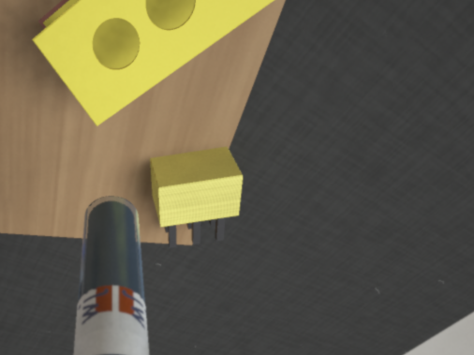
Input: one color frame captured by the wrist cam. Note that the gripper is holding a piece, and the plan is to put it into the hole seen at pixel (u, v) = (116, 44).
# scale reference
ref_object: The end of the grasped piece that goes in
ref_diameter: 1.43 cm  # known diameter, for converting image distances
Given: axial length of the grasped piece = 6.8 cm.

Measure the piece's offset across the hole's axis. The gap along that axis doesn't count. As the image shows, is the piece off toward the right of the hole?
No
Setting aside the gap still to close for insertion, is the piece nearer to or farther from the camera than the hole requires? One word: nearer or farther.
farther
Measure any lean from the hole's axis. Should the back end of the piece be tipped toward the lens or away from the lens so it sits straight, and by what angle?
Toward the lens, 4.3°
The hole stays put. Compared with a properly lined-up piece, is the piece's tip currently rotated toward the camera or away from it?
The tip is rotated 4.3° toward the camera.
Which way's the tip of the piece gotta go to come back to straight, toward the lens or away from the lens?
Away
